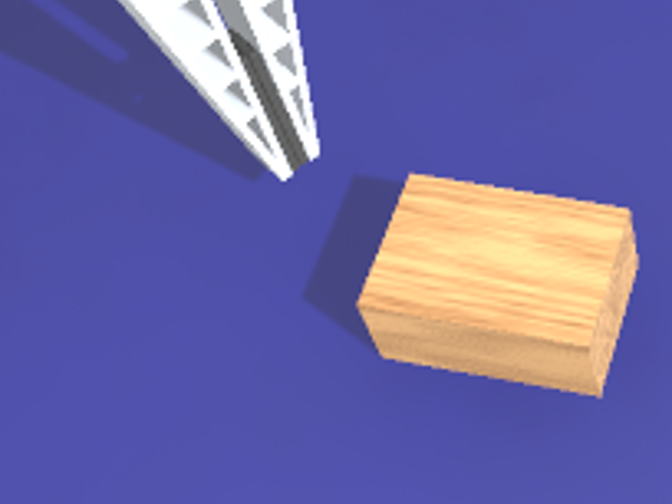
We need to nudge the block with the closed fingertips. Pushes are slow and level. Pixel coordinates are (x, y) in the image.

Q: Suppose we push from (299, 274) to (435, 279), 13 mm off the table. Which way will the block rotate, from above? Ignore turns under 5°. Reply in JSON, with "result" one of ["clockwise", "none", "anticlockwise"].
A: {"result": "none"}
